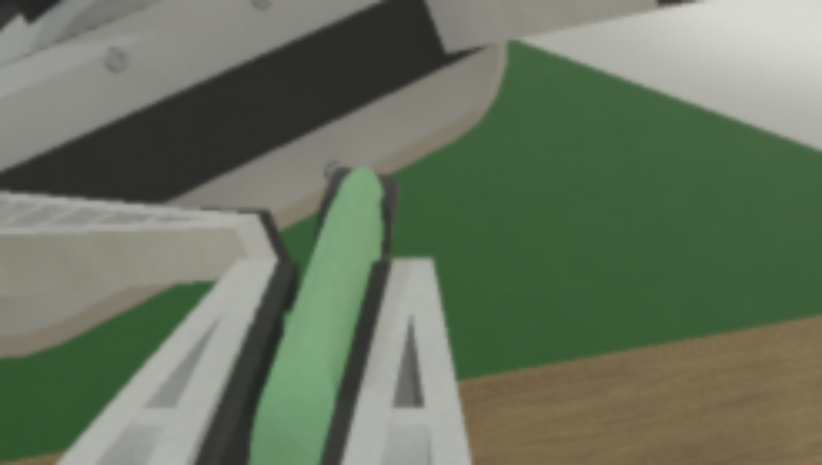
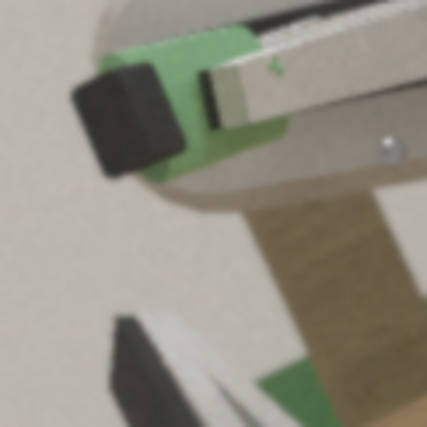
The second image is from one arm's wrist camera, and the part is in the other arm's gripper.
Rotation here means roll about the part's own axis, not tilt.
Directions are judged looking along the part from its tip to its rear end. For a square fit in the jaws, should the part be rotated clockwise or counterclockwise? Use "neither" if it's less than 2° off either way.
clockwise
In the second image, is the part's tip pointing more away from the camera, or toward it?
toward
